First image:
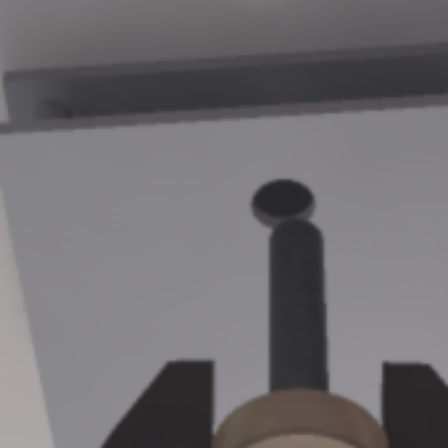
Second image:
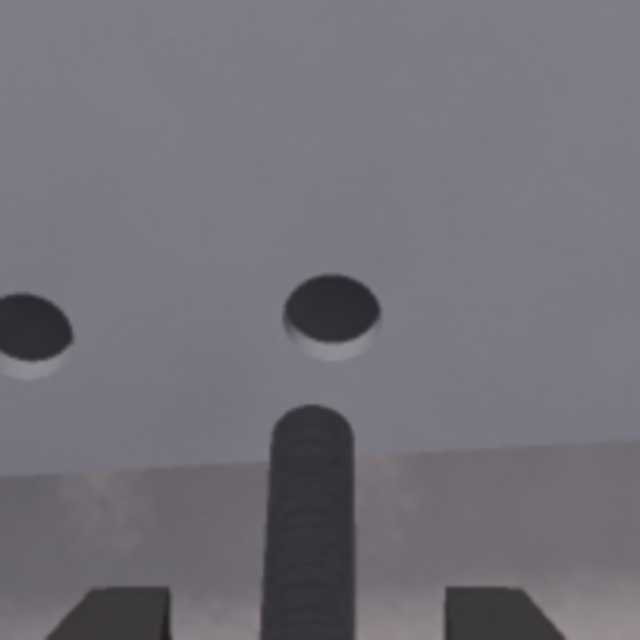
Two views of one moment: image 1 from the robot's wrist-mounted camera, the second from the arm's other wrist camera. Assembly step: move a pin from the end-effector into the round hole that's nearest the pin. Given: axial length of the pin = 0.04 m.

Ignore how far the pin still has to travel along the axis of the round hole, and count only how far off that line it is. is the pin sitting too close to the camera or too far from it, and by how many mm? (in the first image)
too close to the camera, 3.6 mm
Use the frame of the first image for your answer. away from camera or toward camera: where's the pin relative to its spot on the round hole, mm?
toward camera, 3.6 mm
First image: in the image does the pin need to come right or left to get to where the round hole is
left
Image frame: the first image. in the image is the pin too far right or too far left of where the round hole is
too far right
